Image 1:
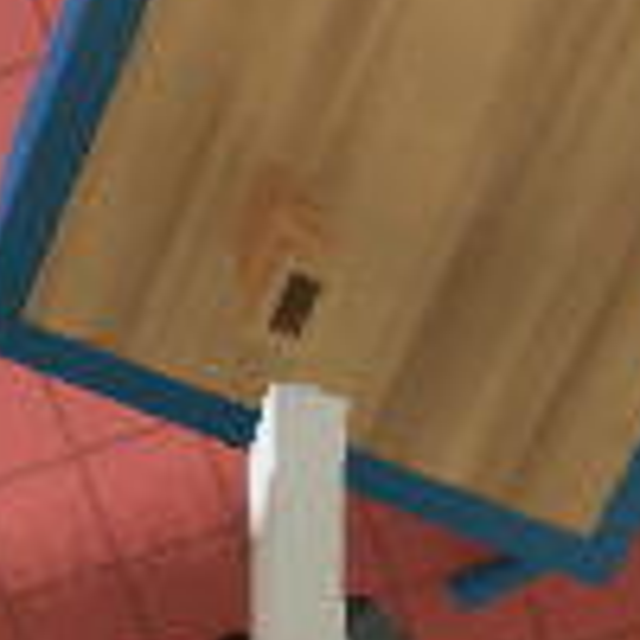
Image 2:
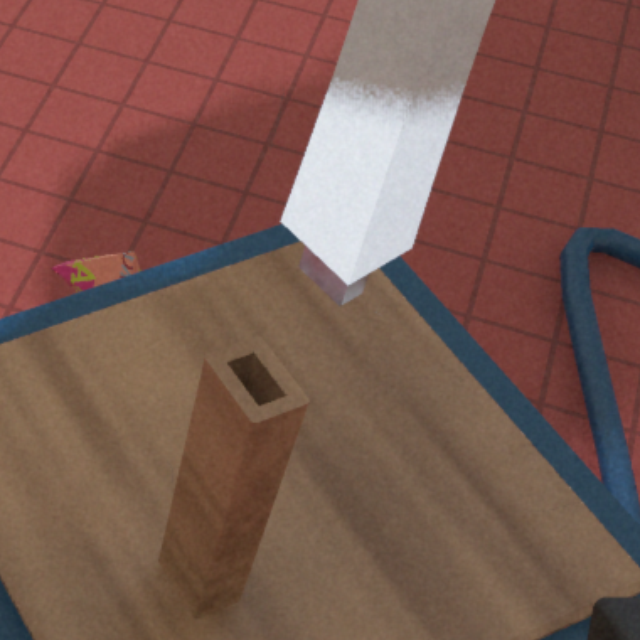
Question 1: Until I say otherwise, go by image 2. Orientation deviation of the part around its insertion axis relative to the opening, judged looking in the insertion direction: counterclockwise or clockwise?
counterclockwise

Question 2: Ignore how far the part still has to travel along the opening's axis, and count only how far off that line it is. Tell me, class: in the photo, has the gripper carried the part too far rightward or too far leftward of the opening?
It has carried it too far rightward.

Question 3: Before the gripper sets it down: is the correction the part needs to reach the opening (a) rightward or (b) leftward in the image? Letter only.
b

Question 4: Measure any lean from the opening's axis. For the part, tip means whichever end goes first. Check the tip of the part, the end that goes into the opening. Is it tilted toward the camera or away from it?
Away from it

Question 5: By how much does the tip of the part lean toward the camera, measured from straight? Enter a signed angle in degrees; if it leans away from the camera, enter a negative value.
-4°

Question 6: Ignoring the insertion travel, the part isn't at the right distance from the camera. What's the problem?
It's too close to the camera.

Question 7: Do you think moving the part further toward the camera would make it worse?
Yes
